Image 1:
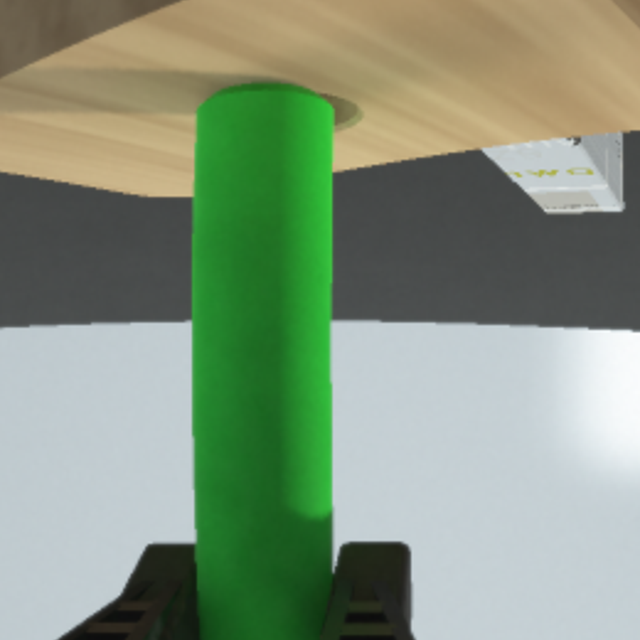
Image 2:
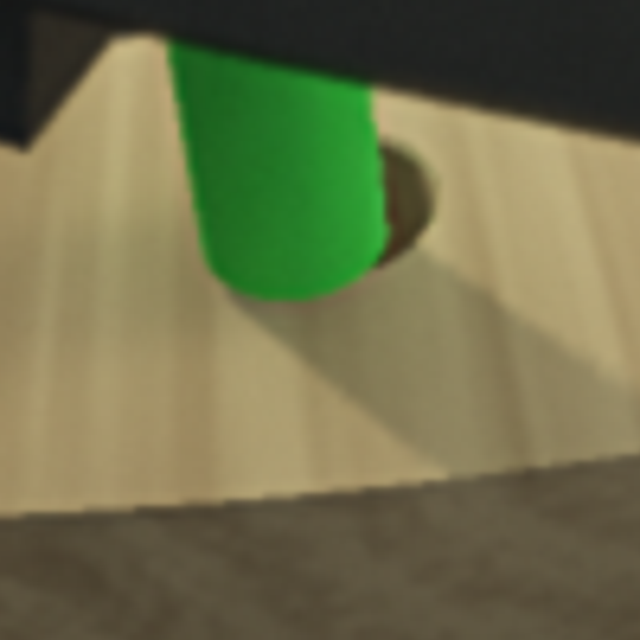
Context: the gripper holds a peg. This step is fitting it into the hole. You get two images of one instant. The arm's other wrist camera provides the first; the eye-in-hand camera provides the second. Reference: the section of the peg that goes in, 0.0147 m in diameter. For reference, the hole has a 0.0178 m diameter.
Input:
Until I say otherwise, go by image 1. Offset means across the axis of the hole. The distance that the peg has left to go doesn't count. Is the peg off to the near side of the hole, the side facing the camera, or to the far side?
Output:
near
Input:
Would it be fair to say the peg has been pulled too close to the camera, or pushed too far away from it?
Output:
pulled
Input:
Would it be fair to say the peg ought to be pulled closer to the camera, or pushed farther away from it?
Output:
pushed
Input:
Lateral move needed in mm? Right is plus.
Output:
2 mm
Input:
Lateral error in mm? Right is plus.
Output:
-2 mm
